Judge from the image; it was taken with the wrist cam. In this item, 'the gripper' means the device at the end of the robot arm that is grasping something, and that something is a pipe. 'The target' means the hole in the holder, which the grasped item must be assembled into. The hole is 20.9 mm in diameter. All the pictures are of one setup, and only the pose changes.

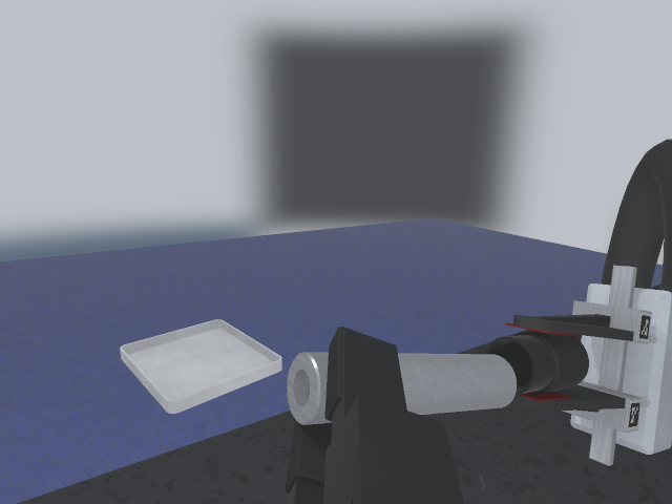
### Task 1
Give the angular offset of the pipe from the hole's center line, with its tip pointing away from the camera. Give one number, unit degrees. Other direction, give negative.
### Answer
-4

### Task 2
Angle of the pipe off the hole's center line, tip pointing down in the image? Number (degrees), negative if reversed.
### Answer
4
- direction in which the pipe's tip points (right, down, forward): [0.85, 0.13, 0.52]

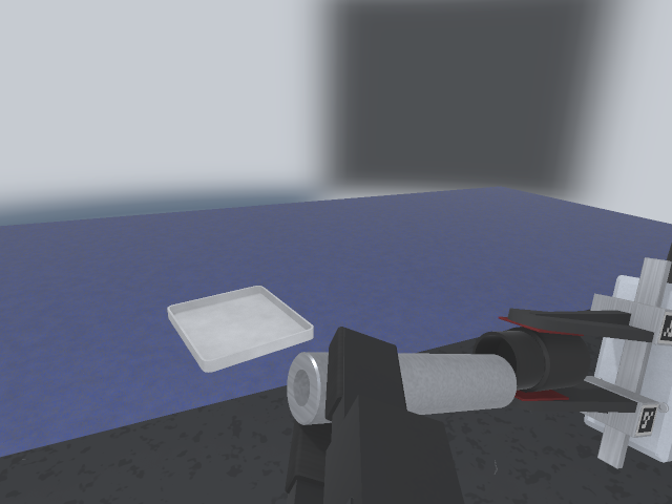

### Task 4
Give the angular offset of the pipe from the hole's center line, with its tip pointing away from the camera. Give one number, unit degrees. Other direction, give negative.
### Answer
4

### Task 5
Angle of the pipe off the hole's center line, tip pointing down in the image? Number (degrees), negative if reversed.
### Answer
3
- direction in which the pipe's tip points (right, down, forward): [0.85, 0.13, 0.52]

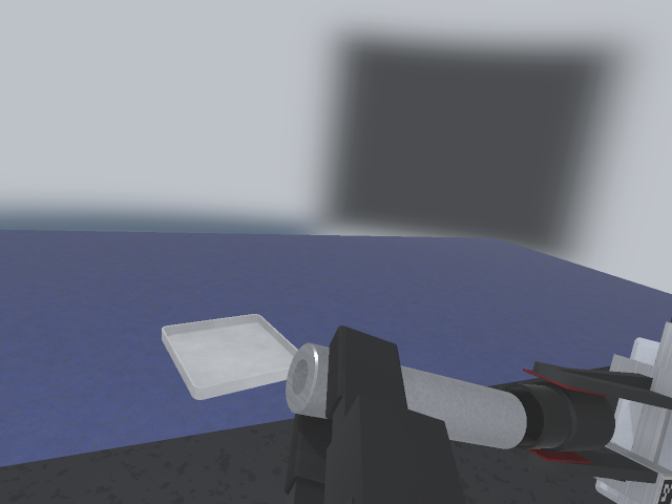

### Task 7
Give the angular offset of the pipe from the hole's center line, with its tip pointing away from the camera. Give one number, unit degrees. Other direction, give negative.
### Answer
-2

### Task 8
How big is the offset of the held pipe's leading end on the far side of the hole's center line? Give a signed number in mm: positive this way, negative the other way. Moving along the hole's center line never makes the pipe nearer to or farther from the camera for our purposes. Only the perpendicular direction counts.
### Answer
1

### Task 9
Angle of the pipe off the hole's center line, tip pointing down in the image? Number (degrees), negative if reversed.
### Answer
8
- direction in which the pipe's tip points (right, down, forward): [0.86, 0.31, 0.41]

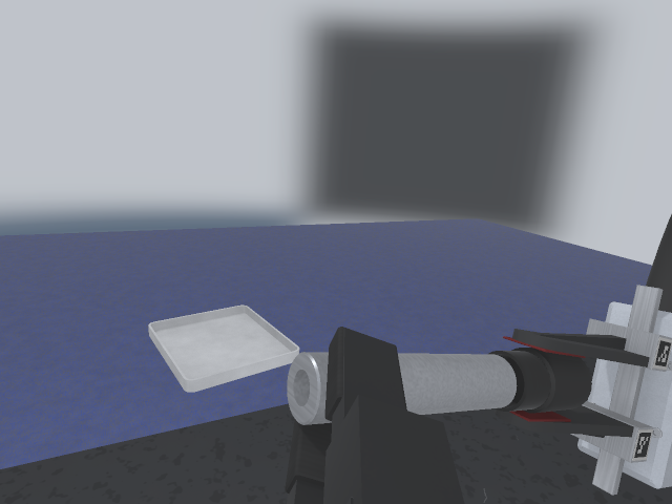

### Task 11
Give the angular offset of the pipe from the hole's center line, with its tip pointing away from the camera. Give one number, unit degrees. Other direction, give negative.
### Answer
0

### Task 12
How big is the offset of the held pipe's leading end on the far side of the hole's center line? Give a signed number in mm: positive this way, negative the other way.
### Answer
0

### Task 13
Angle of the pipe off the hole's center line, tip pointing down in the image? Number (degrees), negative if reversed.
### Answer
0
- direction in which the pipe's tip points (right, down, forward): [0.85, 0.13, 0.52]

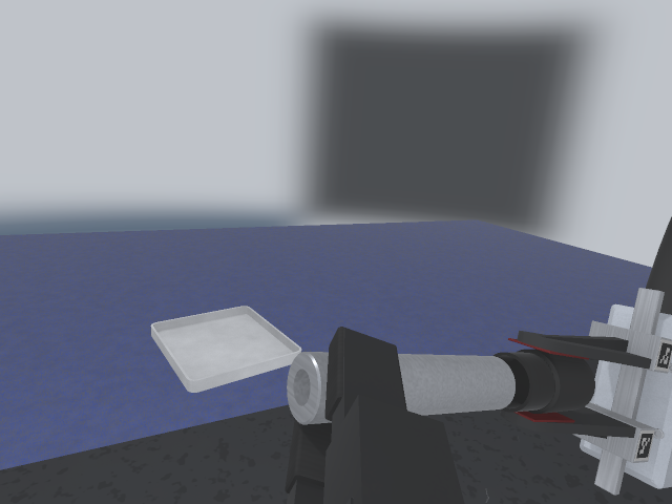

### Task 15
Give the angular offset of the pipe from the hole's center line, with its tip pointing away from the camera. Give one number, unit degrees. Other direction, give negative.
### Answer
0

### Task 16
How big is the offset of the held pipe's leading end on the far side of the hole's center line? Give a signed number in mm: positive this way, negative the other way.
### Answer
0

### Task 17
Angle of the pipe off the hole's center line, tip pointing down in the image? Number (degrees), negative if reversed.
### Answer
0
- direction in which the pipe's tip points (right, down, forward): [0.84, 0.14, 0.52]

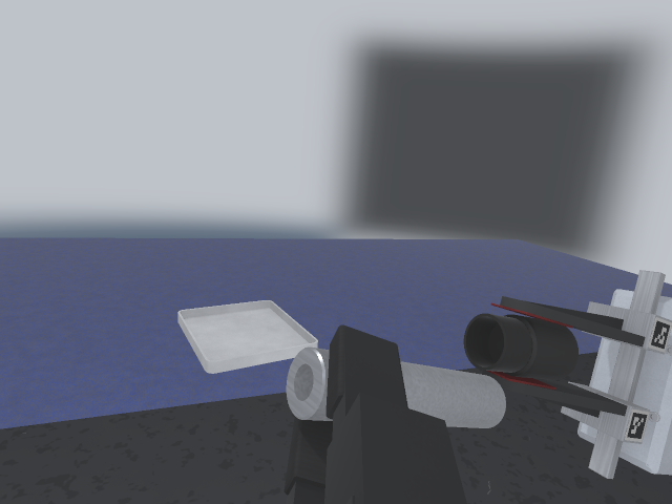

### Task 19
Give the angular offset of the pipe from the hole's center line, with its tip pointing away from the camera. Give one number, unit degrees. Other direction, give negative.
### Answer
8

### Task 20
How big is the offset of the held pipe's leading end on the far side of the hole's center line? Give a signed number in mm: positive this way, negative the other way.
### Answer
-1

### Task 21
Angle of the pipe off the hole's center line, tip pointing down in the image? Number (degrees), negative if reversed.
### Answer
3
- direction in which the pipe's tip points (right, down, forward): [0.80, 0.26, 0.55]

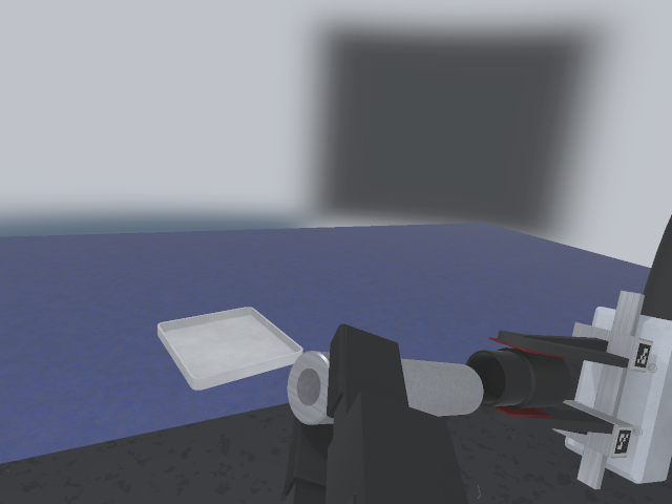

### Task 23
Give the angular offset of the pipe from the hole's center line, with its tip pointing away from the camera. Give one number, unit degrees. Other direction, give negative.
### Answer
14

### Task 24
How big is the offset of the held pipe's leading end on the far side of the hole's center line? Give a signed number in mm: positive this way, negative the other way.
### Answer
3

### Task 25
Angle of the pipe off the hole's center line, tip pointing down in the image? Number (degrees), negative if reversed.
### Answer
1
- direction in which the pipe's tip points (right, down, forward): [0.70, 0.22, 0.67]

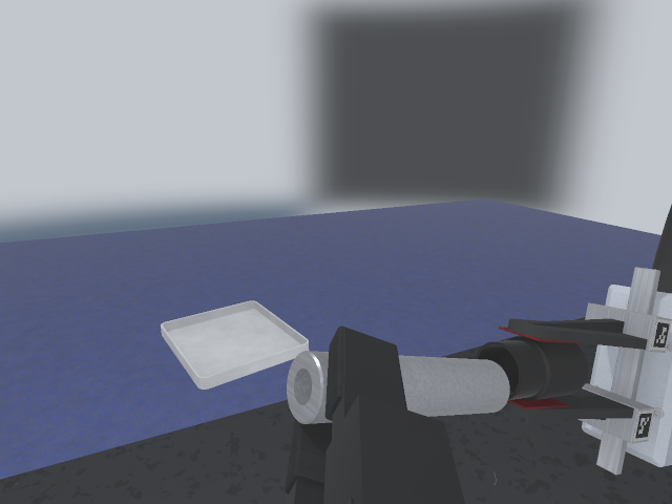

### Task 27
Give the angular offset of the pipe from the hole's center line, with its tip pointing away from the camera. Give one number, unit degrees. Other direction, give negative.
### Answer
5

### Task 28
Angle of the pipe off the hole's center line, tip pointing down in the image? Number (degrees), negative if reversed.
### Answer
4
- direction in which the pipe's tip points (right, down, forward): [0.82, 0.17, 0.55]
